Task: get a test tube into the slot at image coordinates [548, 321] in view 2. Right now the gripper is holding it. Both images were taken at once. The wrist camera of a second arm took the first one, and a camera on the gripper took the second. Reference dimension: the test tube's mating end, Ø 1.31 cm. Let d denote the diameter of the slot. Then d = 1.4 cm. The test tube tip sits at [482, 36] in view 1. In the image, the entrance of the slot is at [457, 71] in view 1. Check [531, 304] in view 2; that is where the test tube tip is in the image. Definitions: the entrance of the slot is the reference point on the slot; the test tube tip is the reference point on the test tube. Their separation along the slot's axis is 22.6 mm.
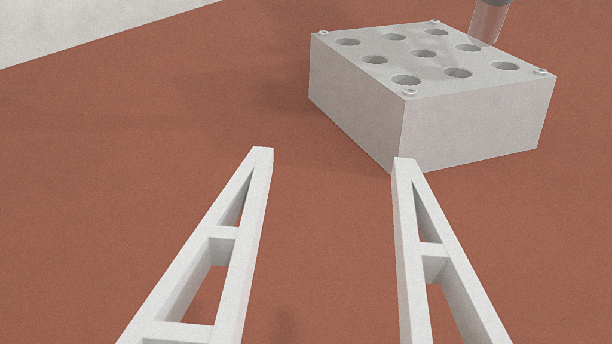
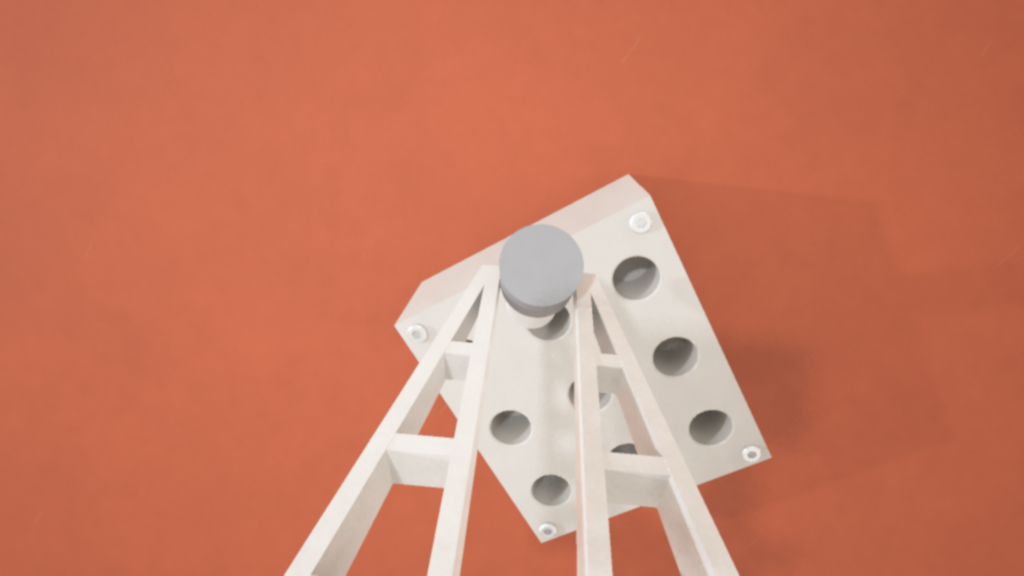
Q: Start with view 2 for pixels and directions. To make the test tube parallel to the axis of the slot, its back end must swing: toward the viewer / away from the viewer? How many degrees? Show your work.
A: Tip at [531, 304]
30 mm back along its center line: [538, 277]
If it were straight, that would be at [528, 359]
The difference has a component of 72.1 px toward the viewer
At about 4.44 px/mm, that's 72.1 / 4.44 = 16.2 mm
Its back end leans asin(16.2 / 30) = 33° that way, so its tip points away from the viewer
So: 33 degrees away
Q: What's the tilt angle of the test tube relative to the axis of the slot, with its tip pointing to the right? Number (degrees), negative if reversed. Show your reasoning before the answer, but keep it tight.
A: Tip at [531, 304]
30 mm back along its center line: [538, 277]
If it were straight, that would be at [528, 359]
The difference has a component of 8.6 px to the right
At about 4.86 px/mm, that's 8.6 / 4.86 = 1.8 mm
Its back end leans asin(1.8 / 30) = 3° that way, so its tip points to the left
So: -3
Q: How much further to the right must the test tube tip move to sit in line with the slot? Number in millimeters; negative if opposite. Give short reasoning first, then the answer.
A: Tip at [531, 304], slot at [548, 321]
Gap along the axis ≈ 22.6 mm
Pushed straight in, it lands at [533, 275]
Its miss has a component of 15.6 px to the left
Scale that way ≈ 3.27 px/mm
Offset = 15.6 / 3.27 = 4.8 mm
So: +4.8
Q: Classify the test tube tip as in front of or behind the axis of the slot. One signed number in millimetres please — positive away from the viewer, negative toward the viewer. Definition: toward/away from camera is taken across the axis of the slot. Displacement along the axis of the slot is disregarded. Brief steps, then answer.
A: View 2: tip at [531, 304], slot at [548, 321]
View 1: tip at [482, 36], slot at [457, 71]
Let g be the gap along the axis, d the offset away from view 2's camera, and s the offset to the right in view 2
s ≈ -4.8 mm
In view 2 it looks -4.5 mm out along the axis: 0.41 g + 0.91 d + 0.03 s = -4.5
In view 1 it looks 16.7 mm out along the axis: 0.94 g + 0.33 d - 0.07 s = 16.7
Solving: g = 22.7 mm, d = -15.0 mm
So: -15.0
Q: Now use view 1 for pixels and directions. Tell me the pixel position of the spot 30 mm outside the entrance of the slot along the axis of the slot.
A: [468, 10]
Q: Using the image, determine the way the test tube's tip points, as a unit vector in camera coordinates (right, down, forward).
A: [0.08, 0.44, 0.89]
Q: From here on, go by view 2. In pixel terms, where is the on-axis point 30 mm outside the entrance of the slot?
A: [549, 369]
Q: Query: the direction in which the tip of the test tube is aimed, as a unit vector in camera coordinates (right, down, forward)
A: [-0.01, 0.21, 0.98]
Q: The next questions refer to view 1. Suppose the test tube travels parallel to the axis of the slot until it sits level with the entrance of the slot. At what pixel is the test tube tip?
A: [472, 84]
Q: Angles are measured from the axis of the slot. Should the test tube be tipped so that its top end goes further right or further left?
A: left
